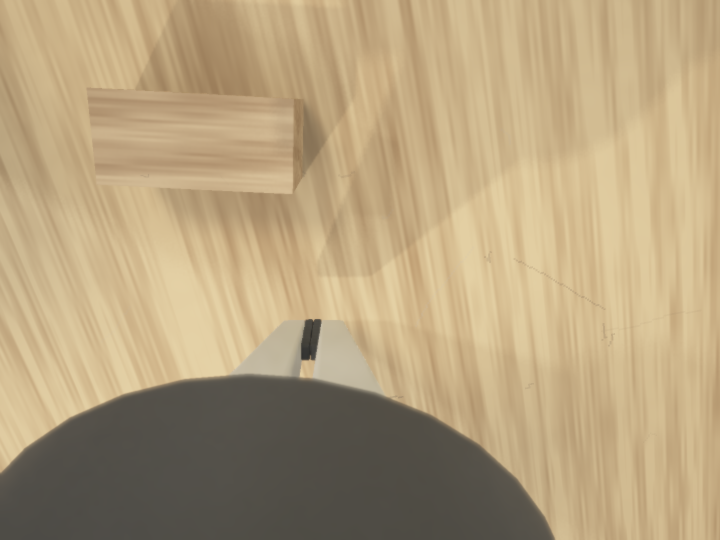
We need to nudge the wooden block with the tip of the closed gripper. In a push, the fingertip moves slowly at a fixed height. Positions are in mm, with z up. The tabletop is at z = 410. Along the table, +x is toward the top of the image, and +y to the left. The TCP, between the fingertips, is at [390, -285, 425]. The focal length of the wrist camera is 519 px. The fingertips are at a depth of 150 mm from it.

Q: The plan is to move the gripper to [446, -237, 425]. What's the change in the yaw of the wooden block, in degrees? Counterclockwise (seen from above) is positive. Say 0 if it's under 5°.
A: -29

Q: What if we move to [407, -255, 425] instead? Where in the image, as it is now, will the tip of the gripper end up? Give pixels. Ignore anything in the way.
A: [207, 271]
